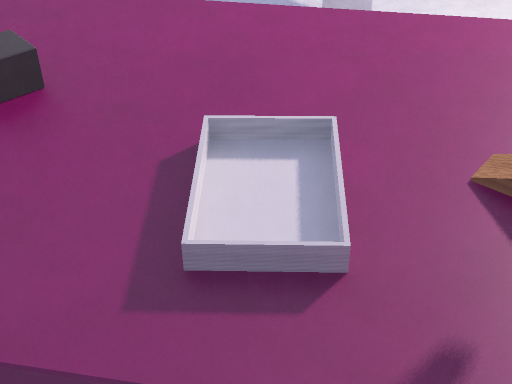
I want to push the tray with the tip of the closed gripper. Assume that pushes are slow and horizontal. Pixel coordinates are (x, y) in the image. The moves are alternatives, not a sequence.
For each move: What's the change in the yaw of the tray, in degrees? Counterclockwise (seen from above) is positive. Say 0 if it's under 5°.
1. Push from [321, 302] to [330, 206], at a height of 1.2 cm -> 23
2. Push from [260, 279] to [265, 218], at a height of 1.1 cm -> 0
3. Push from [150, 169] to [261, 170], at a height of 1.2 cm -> -23
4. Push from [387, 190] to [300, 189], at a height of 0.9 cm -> 0
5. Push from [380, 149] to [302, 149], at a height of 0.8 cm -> 18
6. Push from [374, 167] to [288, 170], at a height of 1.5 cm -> 12
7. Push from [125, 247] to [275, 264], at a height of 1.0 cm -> 33
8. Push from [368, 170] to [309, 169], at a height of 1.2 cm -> 10
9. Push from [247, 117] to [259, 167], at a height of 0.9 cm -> 0
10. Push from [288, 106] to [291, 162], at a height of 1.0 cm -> -11
